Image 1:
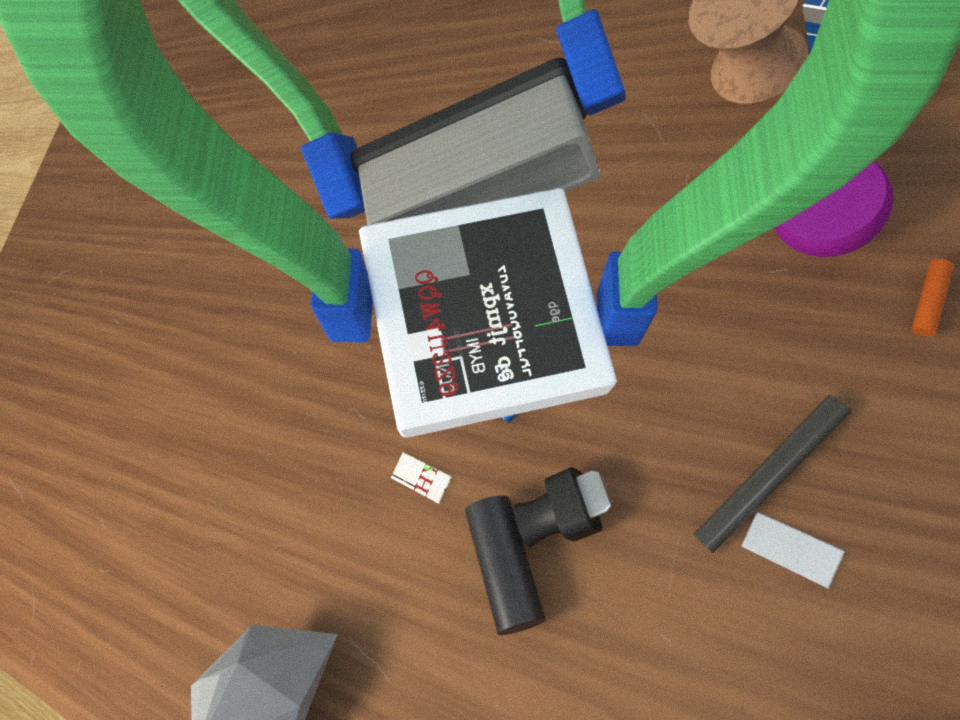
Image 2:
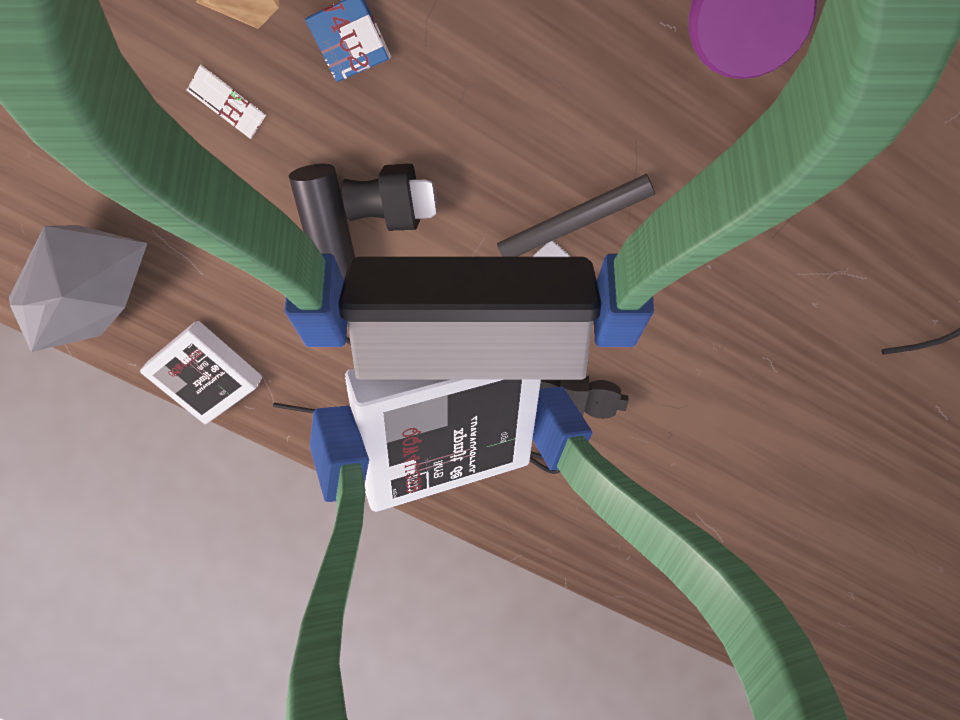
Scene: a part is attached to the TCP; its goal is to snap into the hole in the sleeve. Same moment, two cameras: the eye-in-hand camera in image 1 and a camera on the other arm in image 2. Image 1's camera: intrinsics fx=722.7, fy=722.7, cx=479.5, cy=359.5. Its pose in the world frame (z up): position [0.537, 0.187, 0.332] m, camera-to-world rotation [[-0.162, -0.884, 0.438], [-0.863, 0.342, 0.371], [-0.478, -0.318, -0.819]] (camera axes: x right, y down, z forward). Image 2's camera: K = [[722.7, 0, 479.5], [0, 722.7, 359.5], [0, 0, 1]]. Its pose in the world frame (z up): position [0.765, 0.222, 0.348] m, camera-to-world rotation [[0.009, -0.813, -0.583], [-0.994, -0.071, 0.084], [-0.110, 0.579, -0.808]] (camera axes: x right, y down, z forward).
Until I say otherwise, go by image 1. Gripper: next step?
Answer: Tilt the part's tail end 7.7° closer to the camera, pivoting on its leading end. Turn it 21.0° counterclockwise, as seen from its tail end. Move the part 6 mm right and 1 mm closer to the camera. Then guide it straight in.

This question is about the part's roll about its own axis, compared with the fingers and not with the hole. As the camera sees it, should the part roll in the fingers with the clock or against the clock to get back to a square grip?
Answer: against the clock

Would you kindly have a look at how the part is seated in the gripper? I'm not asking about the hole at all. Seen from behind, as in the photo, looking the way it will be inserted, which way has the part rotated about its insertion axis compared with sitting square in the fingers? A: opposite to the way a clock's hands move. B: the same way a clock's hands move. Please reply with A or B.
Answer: B
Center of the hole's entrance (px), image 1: [484, 201]
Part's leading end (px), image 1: [462, 217]
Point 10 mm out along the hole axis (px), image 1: [492, 233]
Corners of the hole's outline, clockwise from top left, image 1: [376, 226], [577, 142], [592, 175], [404, 251]
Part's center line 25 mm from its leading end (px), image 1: [483, 307]
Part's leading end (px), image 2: [446, 362]
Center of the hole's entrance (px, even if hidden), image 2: [471, 354]
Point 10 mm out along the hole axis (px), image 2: [471, 382]
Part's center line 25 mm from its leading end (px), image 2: [446, 420]
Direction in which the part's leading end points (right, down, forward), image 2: [0.03, -0.67, -0.74]
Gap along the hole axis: 2 mm
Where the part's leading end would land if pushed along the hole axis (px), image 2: [446, 355]
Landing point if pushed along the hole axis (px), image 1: [460, 209]

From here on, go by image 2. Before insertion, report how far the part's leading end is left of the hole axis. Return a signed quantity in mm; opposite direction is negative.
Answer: 7

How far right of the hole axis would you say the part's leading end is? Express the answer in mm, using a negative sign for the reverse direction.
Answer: -7
